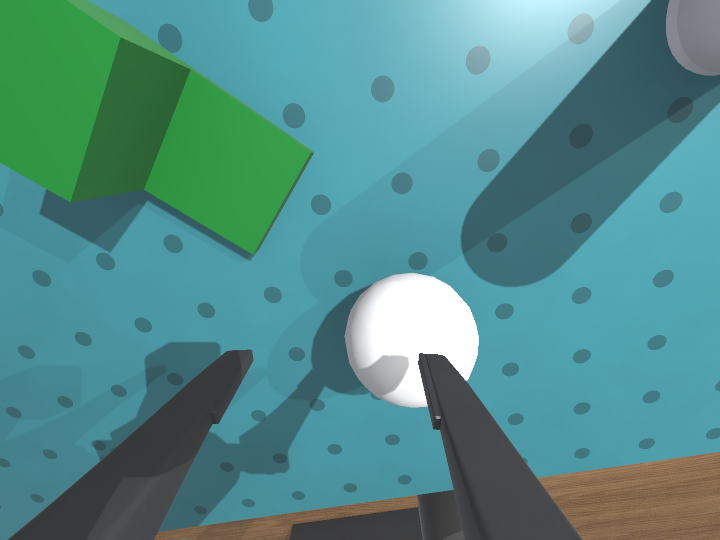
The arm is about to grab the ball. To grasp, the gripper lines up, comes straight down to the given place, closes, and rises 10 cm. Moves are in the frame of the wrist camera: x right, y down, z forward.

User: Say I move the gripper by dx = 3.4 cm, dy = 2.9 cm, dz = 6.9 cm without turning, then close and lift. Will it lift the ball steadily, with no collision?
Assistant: No

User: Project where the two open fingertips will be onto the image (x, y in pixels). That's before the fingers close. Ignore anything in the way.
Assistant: [358, 373] and [455, 375]
